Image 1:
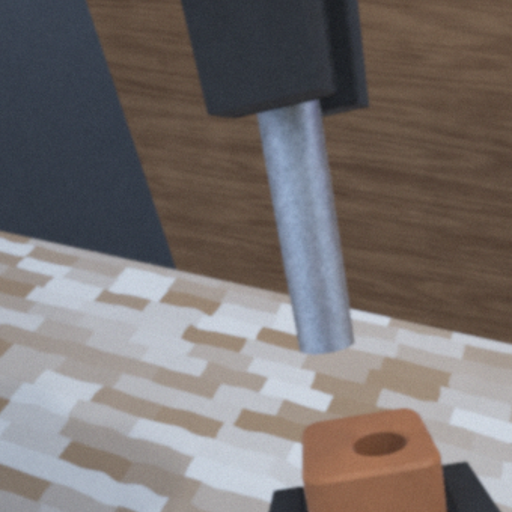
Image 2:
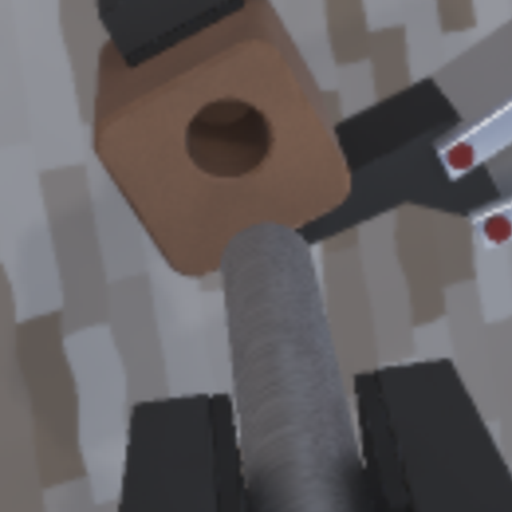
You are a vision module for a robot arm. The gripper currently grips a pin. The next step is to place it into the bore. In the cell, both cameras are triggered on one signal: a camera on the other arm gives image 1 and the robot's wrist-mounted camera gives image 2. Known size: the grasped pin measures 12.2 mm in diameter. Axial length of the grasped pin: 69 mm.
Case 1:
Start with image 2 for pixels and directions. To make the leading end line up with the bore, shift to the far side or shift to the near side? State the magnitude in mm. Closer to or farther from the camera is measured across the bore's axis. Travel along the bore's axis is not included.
Near side, 8 mm

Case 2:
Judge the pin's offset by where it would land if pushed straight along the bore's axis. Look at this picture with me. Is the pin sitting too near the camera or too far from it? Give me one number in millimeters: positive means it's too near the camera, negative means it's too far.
-8 mm

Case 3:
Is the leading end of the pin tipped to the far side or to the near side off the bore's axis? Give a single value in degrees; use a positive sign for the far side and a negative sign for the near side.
0
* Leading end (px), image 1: [327, 345]
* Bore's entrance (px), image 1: [379, 441]
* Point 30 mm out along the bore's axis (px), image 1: [361, 316]
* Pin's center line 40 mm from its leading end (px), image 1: [295, 150]
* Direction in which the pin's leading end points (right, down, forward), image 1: [0.15, 0.94, 0.30]
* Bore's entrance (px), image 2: [227, 141]
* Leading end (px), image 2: [266, 264]
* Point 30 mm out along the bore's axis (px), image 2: [242, 232]
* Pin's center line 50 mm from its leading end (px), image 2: [308, 499]
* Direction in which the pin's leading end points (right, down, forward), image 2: [-0.04, -0.37, 0.93]
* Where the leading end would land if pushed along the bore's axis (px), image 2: [252, 186]
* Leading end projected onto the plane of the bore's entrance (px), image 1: [343, 446]
